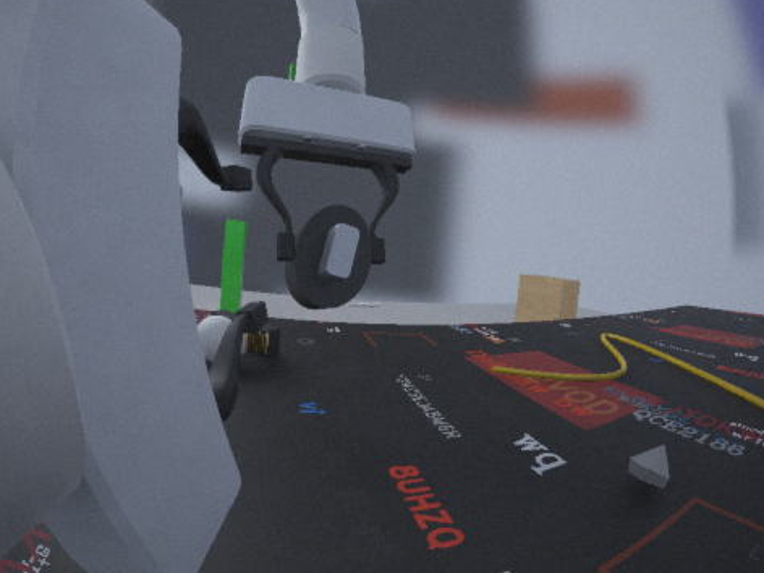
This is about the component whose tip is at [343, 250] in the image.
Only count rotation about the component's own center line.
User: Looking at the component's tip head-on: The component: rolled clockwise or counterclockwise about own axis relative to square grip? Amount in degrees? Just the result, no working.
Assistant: clockwise, 17 degrees

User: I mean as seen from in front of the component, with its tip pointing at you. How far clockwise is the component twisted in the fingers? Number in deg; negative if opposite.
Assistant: 17

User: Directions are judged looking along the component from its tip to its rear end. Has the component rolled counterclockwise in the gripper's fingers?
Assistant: no
